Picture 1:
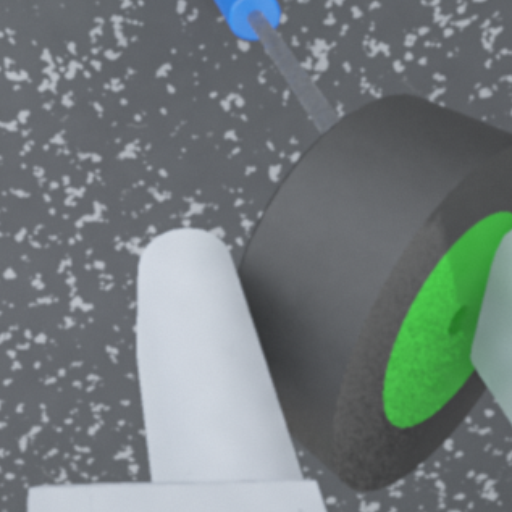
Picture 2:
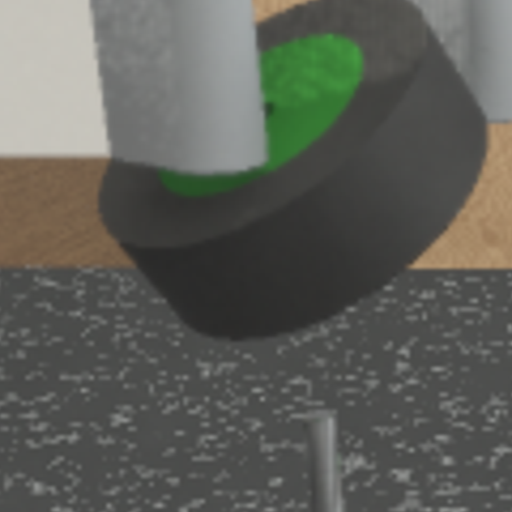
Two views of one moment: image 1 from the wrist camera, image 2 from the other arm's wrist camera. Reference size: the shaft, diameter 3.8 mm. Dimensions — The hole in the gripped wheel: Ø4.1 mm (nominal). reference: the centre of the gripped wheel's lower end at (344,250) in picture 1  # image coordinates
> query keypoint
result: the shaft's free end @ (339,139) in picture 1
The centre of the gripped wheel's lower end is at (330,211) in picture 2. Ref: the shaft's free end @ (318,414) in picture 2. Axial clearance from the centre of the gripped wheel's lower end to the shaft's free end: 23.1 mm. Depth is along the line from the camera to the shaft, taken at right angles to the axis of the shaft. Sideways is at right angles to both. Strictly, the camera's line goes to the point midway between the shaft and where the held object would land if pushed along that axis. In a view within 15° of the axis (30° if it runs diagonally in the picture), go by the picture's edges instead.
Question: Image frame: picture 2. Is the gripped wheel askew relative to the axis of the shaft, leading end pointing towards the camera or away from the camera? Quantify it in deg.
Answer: 21° away
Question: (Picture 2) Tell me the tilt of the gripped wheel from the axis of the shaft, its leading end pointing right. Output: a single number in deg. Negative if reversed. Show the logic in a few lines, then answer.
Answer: Leading end at (330,211)
10 mm back along its center line: (285,149)
If it were straight, that would be at (323,128)
The difference has a component of 39.5 px left
At about 8.62 px/mm, that's 39.5 / 8.62 = 4.6 mm
Its rear end leans asin(4.6 / 10) = 27° that way, so its leading end points right
So: +27
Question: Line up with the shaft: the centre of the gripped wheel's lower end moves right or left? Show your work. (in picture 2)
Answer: Leading end at (330,211), shaft at (318,414)
Gap along the axis ≈ 23.1 mm
Pushed straight on, it lands at (347,396)
Its miss has a component of 30.9 px right
Scale that way ≈ 8.25 px/mm
Offset = 30.9 / 8.25 = 3.7 mm
So: left
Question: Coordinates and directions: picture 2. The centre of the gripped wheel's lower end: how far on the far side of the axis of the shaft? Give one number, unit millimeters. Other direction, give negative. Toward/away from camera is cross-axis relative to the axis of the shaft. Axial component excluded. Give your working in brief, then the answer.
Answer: Picture 2: leading end at (330,211), shaft at (318,414)
Picture 1: leading end at (344,250), shaft at (339,139)
Let g be the gap along the axis, d the offset away from picture 2's camera, and s the offset to the right in picture 2
s ≈ 3.7 mm
In picture 2 it looks 24.1 mm out along the axis: 0.96 g + 0.29 d = 24.1
In picture 1 it looks -7.5 mm across the axis (right is positive): -0.95 d - 0.32 s = -7.5
Solving: g = 23.1 mm, d = 6.6 mm
So: +6.6
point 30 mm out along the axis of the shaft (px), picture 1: (425,262)
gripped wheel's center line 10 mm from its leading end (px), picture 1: (414,294)
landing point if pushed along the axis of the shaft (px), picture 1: (293,158)
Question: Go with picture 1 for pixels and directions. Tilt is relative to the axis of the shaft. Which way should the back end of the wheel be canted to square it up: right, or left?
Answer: It should be canted left.
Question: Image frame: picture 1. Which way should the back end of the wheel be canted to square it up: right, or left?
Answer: It should be canted left.
